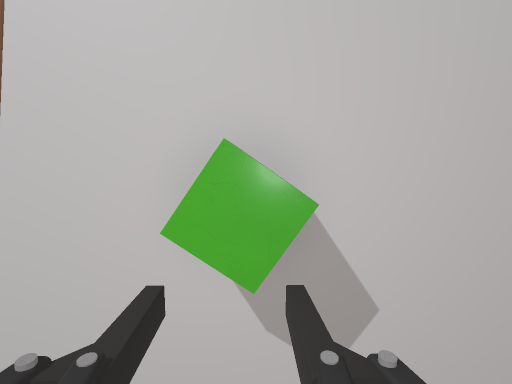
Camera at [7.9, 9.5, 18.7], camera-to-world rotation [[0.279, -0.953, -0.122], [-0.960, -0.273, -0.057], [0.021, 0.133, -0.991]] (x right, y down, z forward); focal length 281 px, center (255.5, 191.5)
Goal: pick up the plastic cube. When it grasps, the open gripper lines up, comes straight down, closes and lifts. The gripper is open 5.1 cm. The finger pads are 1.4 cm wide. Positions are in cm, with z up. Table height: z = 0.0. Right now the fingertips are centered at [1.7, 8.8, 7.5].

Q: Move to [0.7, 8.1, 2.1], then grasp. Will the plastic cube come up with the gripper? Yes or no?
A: No
